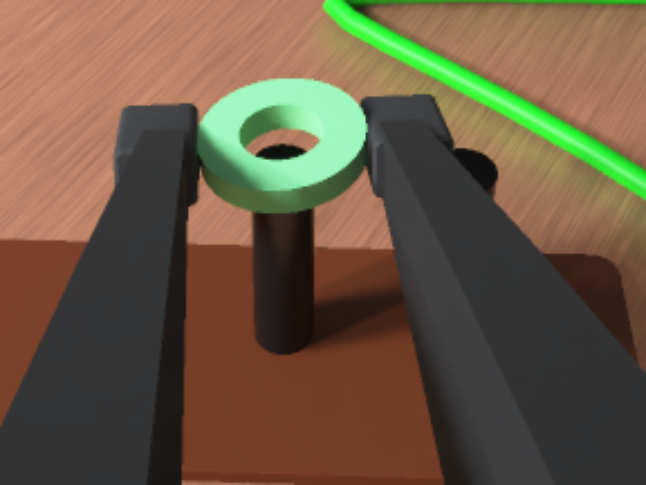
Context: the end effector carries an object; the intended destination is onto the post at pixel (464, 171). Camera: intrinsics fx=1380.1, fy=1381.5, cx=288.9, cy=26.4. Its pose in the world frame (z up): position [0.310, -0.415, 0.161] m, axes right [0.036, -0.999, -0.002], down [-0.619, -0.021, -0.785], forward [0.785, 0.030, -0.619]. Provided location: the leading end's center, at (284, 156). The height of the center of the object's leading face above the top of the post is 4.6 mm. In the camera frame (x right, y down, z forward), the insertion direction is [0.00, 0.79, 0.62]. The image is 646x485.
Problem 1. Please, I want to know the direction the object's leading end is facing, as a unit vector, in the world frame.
[-0.03, -0.09, -1.00]
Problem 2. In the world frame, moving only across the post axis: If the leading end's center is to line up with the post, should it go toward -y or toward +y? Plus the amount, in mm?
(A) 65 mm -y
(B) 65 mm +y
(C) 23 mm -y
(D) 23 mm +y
C
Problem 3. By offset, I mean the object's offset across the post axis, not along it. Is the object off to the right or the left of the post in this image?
The left
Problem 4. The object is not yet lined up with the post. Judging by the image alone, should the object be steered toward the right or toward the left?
Toward the right
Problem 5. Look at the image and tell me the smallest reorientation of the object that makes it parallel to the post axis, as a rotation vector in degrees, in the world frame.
[5, -2, 0]
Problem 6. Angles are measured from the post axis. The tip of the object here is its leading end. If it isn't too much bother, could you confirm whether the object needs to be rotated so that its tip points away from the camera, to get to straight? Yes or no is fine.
Yes
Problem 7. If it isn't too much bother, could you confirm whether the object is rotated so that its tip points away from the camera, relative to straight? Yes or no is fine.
No
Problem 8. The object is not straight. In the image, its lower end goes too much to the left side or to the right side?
right
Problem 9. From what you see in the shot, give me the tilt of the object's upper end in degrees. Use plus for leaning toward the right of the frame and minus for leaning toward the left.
-5°
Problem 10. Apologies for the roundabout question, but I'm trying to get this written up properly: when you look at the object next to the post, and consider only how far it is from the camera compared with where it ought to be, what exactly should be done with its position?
Move it farther from the camera
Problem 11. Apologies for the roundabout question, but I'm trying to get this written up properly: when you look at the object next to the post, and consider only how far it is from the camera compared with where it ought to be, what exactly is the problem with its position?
It's too close to the camera
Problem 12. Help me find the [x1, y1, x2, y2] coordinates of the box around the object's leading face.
[200, 102, 367, 215]
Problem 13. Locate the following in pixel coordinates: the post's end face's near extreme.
(465, 194)
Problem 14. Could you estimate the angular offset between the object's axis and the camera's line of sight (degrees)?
49 degrees
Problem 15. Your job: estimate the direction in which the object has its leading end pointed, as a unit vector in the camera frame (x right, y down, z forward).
[0.09, 0.80, 0.59]
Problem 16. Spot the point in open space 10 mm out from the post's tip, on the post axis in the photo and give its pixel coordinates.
(470, 113)
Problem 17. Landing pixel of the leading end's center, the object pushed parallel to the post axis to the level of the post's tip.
(284, 182)
